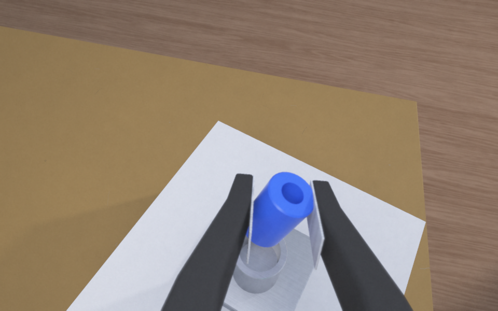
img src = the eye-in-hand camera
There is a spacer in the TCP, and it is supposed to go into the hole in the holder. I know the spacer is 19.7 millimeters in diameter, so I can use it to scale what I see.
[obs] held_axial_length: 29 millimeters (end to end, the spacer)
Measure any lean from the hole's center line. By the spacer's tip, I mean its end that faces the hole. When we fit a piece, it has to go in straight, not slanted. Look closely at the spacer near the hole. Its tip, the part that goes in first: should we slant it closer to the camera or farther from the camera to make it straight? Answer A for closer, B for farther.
B

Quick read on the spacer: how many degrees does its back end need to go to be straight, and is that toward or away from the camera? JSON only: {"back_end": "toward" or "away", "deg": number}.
{"back_end": "toward", "deg": 9}

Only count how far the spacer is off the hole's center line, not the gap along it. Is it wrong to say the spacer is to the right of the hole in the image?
Yes

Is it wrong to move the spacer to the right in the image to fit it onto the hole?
No

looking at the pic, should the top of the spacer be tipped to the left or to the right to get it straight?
left

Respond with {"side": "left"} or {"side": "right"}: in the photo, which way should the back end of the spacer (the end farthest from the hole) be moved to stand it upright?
{"side": "left"}
